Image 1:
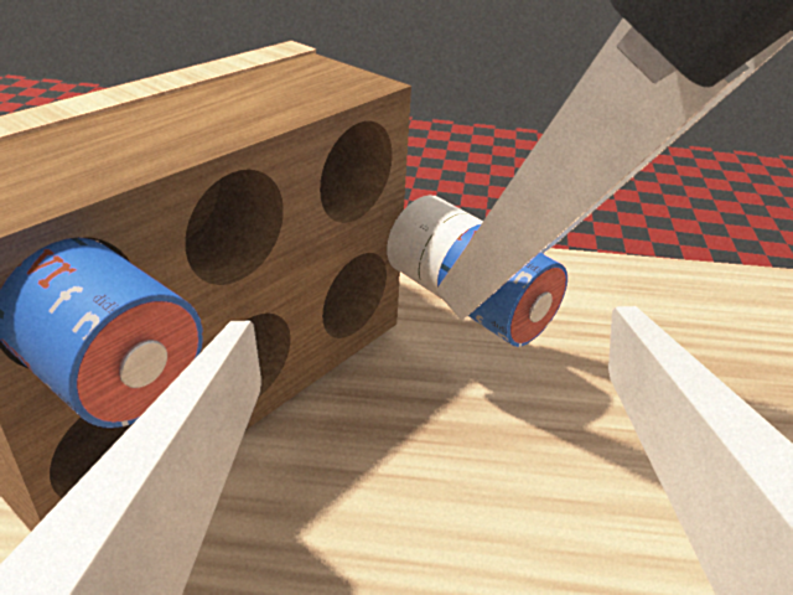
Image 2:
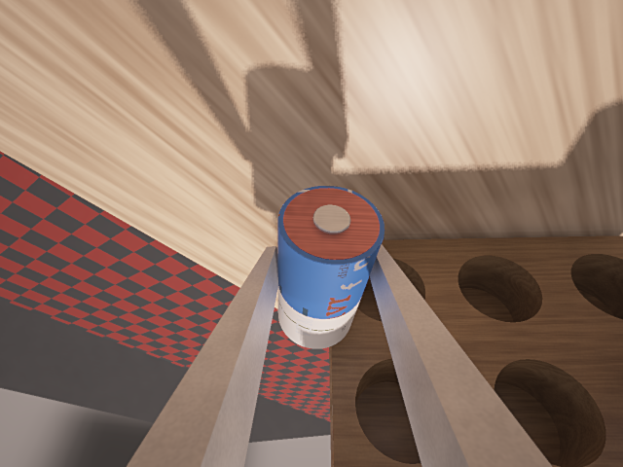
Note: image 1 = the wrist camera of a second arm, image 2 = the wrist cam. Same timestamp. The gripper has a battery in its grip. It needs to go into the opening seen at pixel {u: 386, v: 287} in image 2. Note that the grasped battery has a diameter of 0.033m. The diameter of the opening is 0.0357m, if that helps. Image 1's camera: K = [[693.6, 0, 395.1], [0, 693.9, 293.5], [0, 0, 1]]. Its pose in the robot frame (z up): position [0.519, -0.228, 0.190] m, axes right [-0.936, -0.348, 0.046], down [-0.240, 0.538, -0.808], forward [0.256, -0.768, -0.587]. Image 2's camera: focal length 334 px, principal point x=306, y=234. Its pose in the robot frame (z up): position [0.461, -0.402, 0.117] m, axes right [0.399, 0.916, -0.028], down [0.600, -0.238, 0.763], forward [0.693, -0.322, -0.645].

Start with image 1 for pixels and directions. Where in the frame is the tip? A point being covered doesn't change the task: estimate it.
x=417, y=233

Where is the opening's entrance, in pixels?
x=355, y=296

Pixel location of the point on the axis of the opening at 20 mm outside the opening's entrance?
x=395, y=318

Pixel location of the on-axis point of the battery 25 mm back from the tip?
x=463, y=261

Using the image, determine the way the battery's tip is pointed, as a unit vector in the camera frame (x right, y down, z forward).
[-0.67, -0.46, 0.58]

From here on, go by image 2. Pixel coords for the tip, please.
x=315, y=313

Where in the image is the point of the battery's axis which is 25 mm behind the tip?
x=320, y=283

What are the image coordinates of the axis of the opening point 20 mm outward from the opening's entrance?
x=391, y=262

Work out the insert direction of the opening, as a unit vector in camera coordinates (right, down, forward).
[0.06, 0.65, 0.76]

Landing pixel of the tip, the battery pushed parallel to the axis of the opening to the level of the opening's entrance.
x=315, y=315

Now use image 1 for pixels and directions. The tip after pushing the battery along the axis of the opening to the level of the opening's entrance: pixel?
x=413, y=231

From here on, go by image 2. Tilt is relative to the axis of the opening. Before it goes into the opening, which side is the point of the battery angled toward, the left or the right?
It's angled toward the left.

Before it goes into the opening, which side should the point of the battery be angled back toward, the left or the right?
It should be angled back toward the right.

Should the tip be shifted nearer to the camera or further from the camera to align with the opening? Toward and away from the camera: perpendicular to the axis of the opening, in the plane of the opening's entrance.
Further

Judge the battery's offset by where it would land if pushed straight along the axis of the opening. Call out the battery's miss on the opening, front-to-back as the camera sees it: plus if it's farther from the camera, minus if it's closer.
-18.3 mm

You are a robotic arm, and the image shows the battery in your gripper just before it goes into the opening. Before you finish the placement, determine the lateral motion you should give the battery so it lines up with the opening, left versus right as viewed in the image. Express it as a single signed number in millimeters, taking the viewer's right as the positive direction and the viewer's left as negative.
+31.2 mm

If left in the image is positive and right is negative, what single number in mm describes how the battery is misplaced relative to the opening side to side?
+31.2 mm

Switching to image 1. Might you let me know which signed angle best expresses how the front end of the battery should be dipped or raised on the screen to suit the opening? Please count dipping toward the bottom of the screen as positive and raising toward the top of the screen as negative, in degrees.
+5°

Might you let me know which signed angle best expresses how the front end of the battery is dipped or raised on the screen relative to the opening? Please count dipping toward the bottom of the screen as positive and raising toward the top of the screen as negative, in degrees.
-5°
